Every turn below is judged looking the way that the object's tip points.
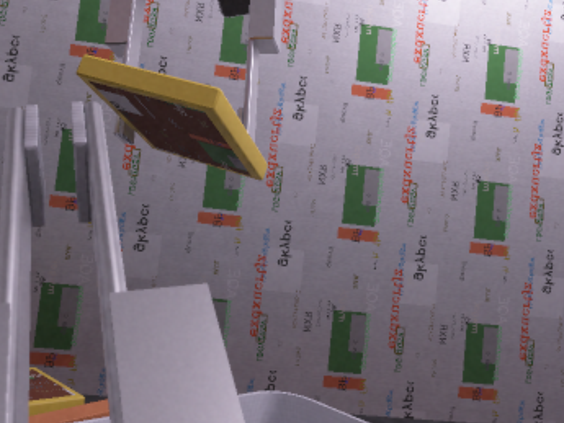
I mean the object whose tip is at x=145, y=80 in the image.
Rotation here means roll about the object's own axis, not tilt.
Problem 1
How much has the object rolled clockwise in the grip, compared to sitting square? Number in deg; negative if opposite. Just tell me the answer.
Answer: -15
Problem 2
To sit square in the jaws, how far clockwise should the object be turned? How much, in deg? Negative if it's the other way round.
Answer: 15
